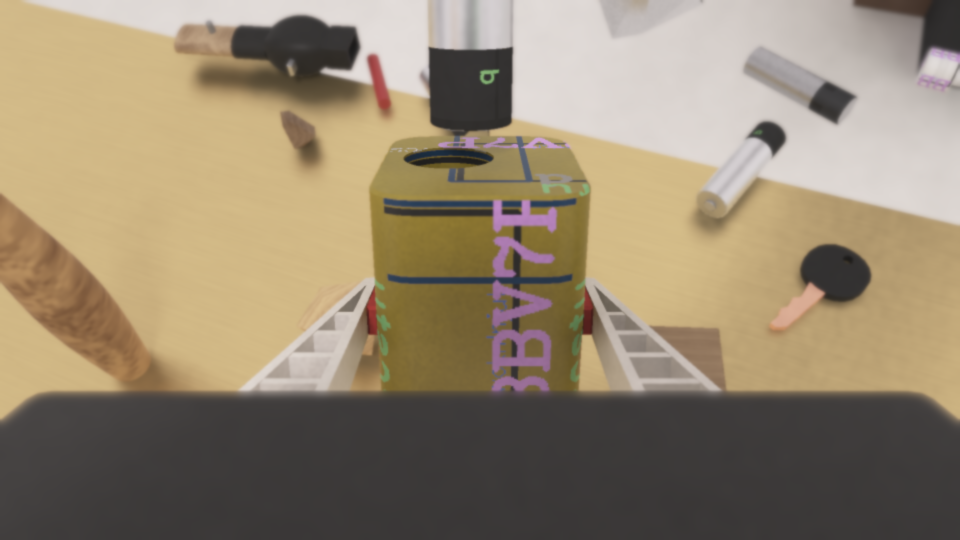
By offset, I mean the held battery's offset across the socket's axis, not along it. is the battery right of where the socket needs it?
yes

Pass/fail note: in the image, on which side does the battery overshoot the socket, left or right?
Right

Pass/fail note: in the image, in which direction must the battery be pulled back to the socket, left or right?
Left

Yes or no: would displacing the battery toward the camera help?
No

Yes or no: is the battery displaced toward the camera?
Yes
